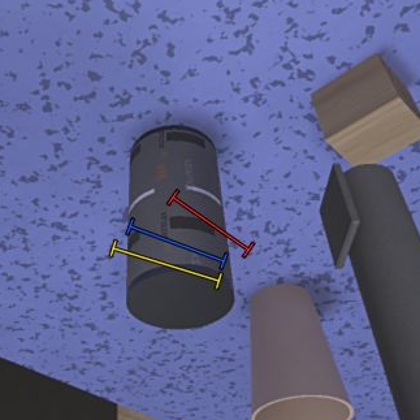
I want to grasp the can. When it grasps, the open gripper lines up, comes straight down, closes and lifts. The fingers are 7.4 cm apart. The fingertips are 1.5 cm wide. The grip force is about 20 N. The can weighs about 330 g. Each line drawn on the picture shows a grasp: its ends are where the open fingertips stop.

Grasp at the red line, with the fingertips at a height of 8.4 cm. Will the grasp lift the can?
No
